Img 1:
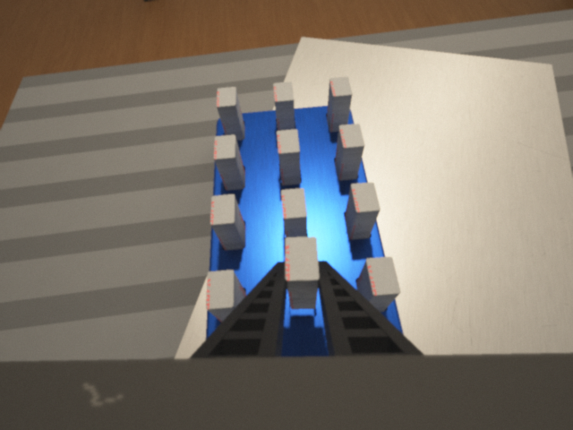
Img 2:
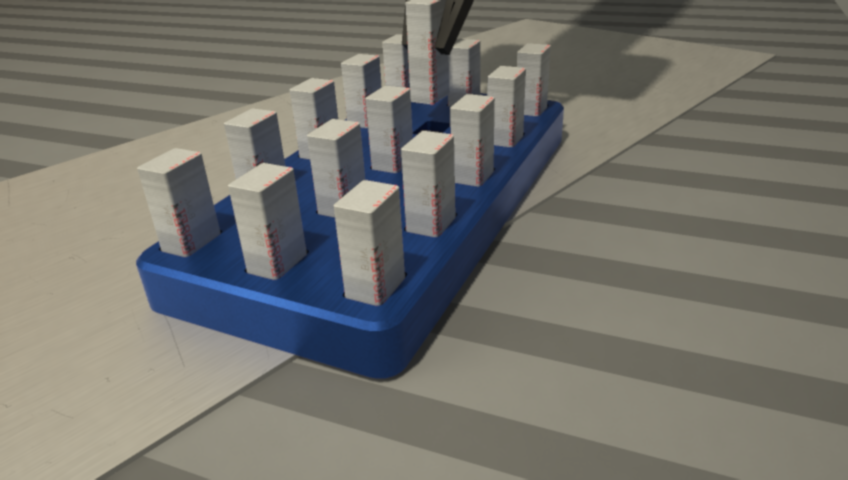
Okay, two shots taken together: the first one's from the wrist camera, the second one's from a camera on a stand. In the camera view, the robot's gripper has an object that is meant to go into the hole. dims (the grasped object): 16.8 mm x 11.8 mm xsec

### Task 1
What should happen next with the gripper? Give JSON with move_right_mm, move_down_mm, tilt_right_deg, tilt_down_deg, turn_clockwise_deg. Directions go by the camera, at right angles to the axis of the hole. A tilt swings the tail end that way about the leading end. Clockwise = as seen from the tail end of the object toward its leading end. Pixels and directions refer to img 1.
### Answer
{"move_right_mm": -0.5, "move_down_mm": 0.2, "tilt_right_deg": 0, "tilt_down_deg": 0, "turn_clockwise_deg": -3}
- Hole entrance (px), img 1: (302, 299)
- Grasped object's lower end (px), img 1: (302, 291)
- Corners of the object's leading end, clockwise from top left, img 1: (289, 274), (314, 273), (316, 309), (290, 309)
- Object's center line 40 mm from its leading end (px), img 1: (301, 260)
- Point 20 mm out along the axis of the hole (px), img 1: (301, 288)
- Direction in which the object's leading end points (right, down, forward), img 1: [0.05, 0.49, 0.87]
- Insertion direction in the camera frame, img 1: [0.05, 0.49, 0.87]
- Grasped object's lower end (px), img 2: (430, 97)
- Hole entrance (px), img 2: (432, 128)
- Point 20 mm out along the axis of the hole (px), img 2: (431, 86)
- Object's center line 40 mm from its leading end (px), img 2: (427, 5)
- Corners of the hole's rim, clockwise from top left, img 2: (410, 133), (427, 120), (453, 123), (437, 137)
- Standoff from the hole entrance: 14.8 mm
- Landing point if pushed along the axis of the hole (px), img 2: (431, 128)
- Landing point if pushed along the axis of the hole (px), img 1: (302, 299)
